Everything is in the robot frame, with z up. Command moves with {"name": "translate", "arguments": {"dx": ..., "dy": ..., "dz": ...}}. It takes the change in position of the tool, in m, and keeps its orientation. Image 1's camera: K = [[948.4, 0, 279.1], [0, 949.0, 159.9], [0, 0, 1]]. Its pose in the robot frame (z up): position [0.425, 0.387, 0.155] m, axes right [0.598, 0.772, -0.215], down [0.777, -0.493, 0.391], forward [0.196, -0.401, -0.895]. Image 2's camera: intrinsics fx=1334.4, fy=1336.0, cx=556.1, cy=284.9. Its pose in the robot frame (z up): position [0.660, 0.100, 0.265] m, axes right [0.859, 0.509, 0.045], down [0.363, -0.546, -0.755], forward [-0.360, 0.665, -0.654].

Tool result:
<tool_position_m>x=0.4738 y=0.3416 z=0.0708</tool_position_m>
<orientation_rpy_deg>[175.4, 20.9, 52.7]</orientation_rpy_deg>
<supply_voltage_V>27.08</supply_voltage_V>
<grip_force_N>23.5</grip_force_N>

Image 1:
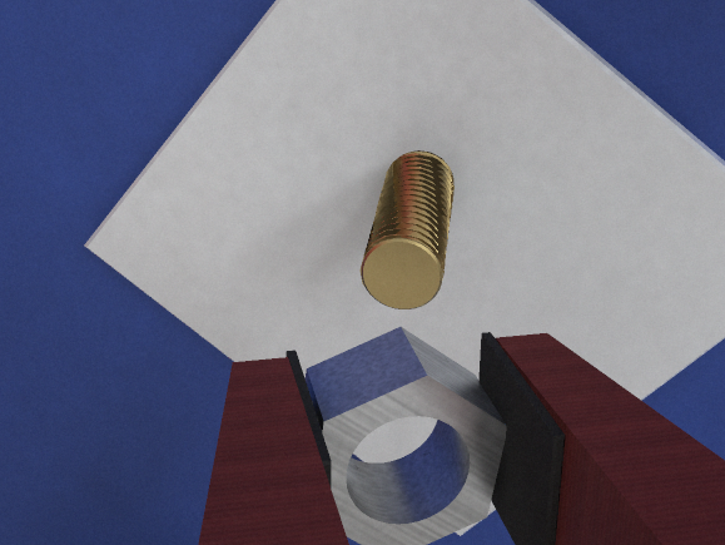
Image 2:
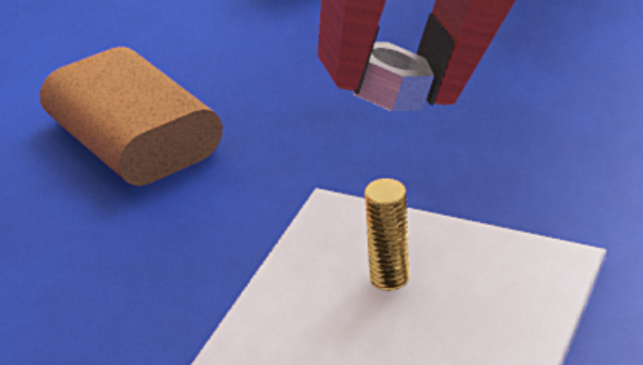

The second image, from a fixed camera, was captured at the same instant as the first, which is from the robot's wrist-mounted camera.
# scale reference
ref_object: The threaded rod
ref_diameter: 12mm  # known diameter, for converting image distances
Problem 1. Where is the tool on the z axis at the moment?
0.0708 m
